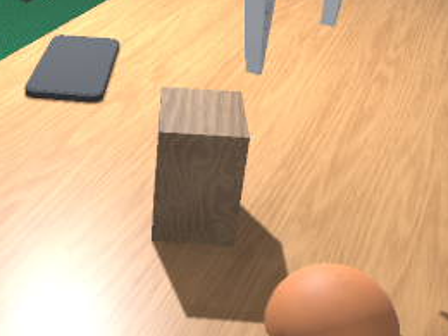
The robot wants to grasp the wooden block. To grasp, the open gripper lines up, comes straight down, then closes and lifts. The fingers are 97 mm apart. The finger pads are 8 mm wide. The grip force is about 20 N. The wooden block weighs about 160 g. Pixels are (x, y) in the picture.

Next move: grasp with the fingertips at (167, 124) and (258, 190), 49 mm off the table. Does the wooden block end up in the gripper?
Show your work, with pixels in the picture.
Way in: clear.
The fingers overlap it by 29 mm from their tips.
Width at the pads: 81 mm
Once gripped, the pads press on it about 15° from head-on.
Weight: about 160 g
Center of mass: (196, 165), 6 mm horizontally from the middle of where it's gripped
The pads can hold that.
Answer: Yes.
